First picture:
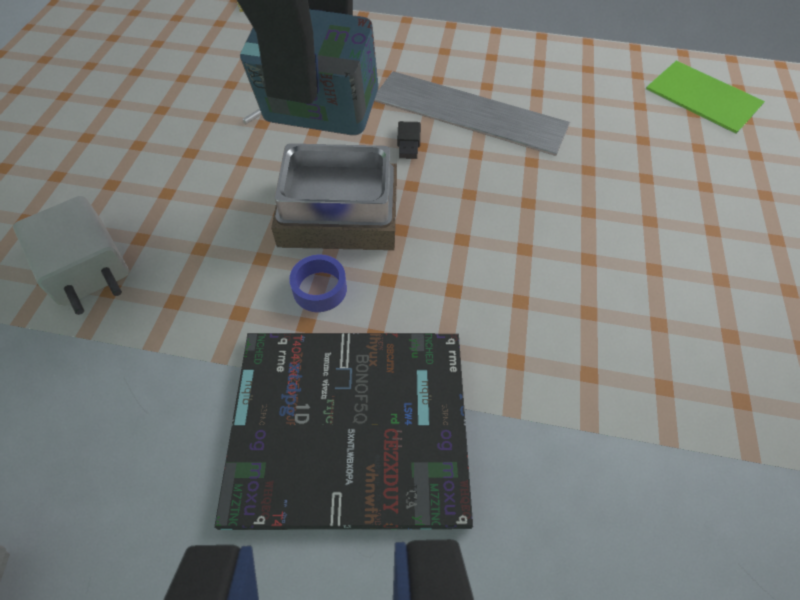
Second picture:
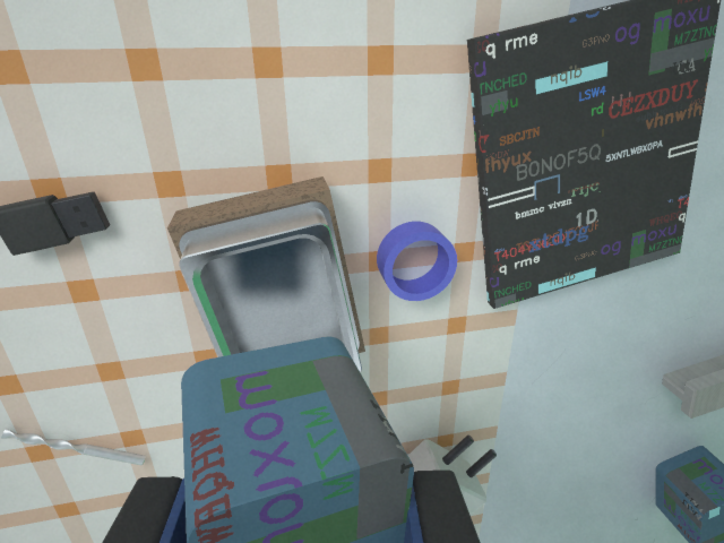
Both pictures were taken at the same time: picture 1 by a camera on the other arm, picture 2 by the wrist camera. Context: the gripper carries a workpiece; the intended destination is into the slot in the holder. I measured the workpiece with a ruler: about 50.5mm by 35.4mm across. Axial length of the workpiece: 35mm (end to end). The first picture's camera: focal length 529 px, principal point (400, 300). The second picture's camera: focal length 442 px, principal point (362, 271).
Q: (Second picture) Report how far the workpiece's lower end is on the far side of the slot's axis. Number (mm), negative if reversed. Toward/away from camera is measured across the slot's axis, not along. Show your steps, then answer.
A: The second picture: leading end at (273, 433), slot at (280, 323)
The first picture: leading end at (321, 100), slot at (334, 172)
Let g be the gap along the axis, d the offset away from the second picture's camera, and s the offset to the right in the second picture
s ≈ -3.6 mm
In the second picture it looks 25.7 mm out along the axis: 0.54 g + 0.84 d + 0.02 s = 25.7
In the first picture it looks -2.2 mm across the axis (right is positive): -0.93 d - 0.38 s = -2.2
Solving: g = 41.8 mm, d = 3.8 mm
Answer: 3.8

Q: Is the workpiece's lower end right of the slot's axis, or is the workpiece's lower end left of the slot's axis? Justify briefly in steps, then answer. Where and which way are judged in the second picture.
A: Leading end at (273, 433), slot at (280, 323)
Gap along the axis ≈ 41.9 mm
Pushed straight in, it lands at (269, 334)
Its miss has a component of 11.4 px left
Scale that way ≈ 3.2 px/mm
Offset = 11.4 / 3.2 = 3.6 mm
Answer: left

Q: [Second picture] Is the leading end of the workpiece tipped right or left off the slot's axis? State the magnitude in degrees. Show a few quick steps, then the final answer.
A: Leading end at (273, 433)
20 mm back along its center line: (293, 507)
If it were straight, that would be at (276, 510)
The difference has a component of 16.7 px right
At about 5.17 px/mm, that's 16.7 / 5.17 = 3.2 mm
Its tail end leans asin(3.2 / 20) = 9° that way, so its leading end points left
Answer: 9 deg left

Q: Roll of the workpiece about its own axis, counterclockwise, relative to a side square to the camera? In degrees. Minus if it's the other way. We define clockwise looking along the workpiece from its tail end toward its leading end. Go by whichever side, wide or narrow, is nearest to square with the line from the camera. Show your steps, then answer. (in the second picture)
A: Across its leading end, its midline runs from (194, 454) to (344, 415)
Square to the camera, that would run from (196, 461) to (343, 408)
So it's rolled about 7° clockwise
Answer: -7

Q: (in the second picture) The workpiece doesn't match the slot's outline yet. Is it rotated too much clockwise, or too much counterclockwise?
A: It's rotated too much clockwise.
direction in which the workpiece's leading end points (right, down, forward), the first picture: [0.04, 0.40, 0.91]
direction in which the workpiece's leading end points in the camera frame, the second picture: [-0.36, -0.43, 0.83]
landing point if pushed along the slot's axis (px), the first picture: (329, 166)
